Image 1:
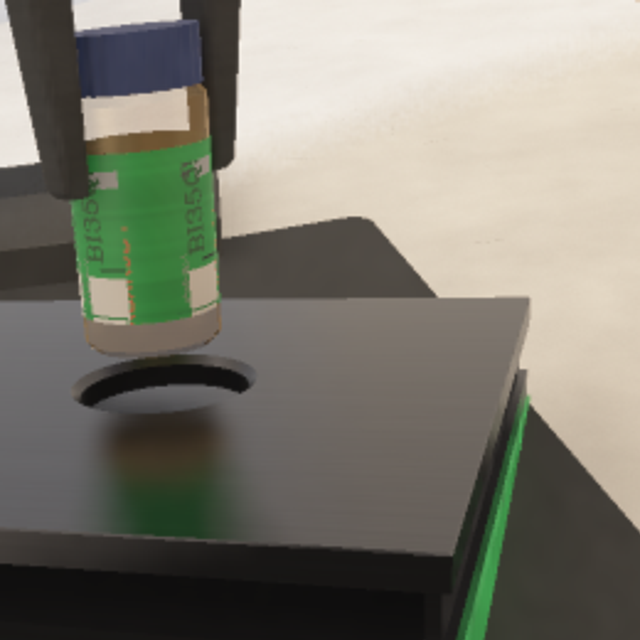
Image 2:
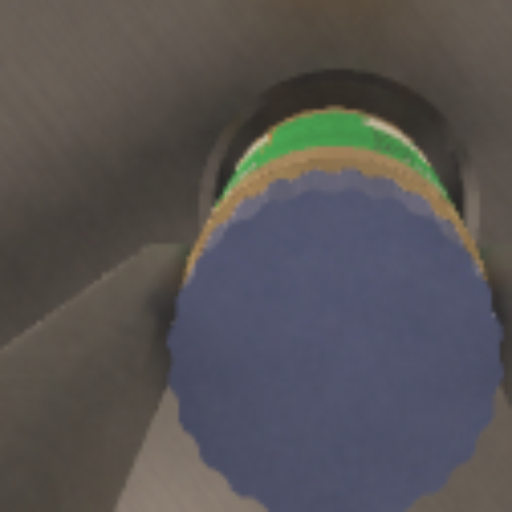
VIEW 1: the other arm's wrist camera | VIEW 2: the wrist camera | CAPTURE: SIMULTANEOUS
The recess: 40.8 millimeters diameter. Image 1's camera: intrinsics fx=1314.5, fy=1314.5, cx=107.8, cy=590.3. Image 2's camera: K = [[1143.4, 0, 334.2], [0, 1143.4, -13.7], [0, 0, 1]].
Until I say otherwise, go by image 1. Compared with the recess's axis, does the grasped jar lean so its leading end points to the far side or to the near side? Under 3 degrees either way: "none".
none
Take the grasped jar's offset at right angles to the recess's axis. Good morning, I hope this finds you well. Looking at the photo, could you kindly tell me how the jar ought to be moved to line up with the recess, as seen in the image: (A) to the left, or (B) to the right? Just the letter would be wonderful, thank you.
B
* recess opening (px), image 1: [163, 382]
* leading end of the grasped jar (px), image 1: [154, 341]
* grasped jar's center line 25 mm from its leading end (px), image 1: [145, 234]
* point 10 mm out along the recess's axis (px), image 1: [159, 341]
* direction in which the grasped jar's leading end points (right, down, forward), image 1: [0.10, 0.89, 0.44]
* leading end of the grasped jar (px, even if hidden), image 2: [334, 213]
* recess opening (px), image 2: [339, 209]
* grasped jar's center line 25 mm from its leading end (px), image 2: [334, 250]
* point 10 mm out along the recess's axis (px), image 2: [339, 222]
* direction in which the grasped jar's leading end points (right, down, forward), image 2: [0.00, 0.01, 1.00]
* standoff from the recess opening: 10.1 mm
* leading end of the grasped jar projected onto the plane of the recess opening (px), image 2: [334, 201]
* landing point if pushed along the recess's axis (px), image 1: [157, 382]
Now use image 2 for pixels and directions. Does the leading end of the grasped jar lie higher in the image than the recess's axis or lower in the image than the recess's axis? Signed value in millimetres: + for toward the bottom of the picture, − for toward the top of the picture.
-1.3
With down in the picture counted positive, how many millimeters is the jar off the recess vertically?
-1.3 mm
